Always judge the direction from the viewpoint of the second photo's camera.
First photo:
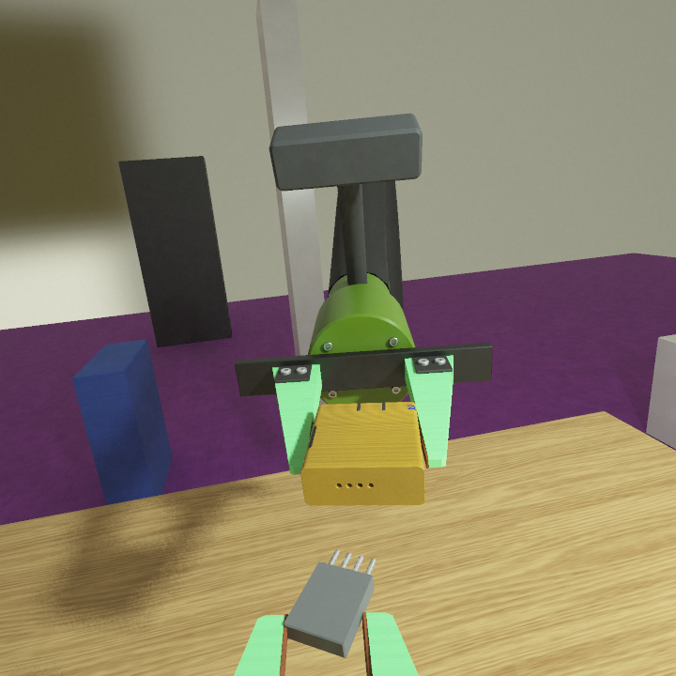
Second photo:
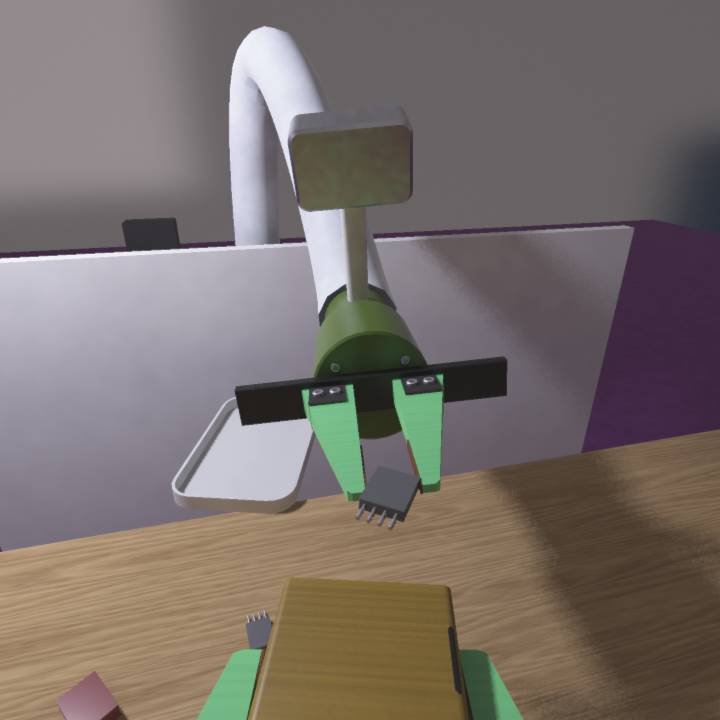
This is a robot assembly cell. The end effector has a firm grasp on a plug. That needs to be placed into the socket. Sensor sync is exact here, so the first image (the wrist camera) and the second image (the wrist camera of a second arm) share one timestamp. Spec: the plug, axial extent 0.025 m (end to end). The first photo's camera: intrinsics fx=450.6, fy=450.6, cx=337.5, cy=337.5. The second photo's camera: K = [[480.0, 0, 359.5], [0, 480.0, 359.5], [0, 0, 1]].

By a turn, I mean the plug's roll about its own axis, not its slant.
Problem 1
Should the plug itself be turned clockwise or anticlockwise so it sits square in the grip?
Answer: Anticlockwise
